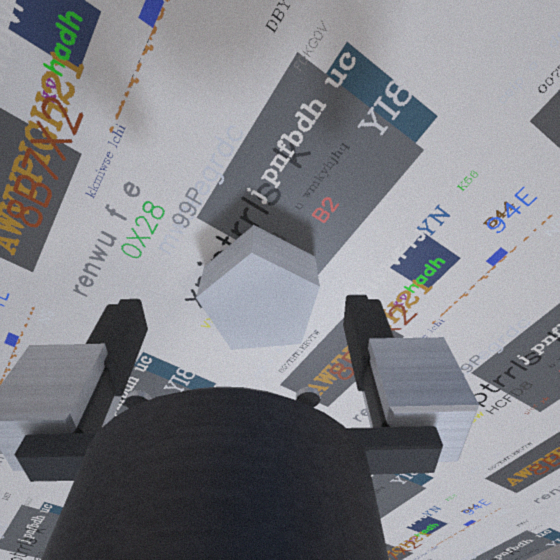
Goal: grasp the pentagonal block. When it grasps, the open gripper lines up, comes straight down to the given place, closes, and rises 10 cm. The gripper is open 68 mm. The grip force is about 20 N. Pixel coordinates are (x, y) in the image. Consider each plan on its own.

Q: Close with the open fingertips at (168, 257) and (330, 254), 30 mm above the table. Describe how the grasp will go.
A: The fingers miss it, and close on air.

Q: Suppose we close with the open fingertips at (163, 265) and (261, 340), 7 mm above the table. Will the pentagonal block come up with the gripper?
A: No.

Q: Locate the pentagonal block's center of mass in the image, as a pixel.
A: (260, 291)

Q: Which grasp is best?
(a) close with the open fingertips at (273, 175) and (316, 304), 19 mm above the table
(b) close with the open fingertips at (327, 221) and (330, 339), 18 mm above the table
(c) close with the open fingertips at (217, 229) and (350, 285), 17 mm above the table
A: (c)

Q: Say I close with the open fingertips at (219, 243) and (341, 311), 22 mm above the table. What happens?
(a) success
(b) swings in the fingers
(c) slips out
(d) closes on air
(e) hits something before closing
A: a

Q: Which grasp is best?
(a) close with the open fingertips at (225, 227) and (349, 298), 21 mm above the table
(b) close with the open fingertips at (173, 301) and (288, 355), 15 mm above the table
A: (a)

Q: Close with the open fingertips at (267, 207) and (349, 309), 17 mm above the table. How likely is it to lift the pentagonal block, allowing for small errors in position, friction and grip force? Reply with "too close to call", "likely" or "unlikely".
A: unlikely

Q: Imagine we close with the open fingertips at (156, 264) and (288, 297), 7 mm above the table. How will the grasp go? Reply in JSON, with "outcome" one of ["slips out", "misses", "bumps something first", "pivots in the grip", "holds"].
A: {"outcome": "bumps something first"}
